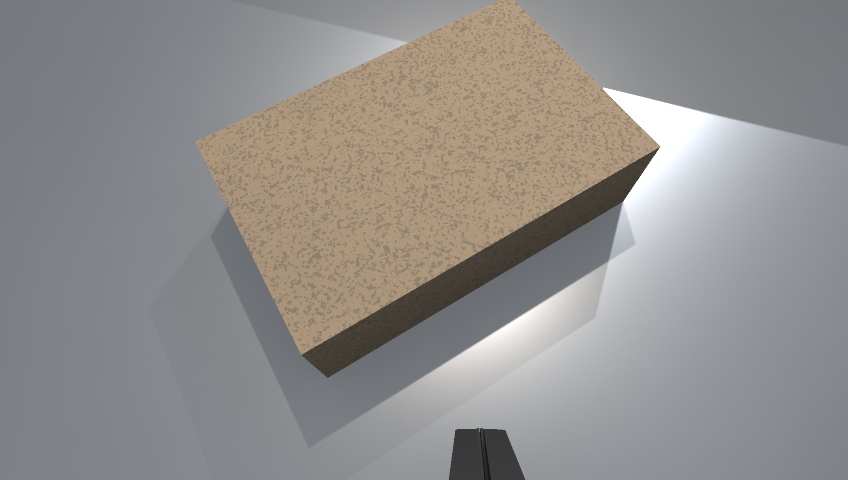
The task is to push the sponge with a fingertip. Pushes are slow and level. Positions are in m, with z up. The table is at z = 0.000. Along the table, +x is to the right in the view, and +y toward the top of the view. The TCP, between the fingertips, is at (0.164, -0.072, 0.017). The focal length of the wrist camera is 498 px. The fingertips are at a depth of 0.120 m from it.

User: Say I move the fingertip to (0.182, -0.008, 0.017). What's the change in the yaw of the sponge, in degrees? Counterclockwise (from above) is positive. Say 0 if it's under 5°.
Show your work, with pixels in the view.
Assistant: The push goes from (479, 434) to (528, 199).
In the view, it goes mostly up.
The center of mass is at (425, 173).
The push's line passes right of the center of mass.
Pushing up, right of the center of mass, turns it counterclockwise.
Answer: 14

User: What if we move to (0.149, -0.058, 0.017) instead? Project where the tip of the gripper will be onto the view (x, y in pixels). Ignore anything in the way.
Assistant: (416, 374)

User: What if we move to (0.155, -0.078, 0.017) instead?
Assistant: (443, 459)

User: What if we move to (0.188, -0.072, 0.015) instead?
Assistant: (578, 434)
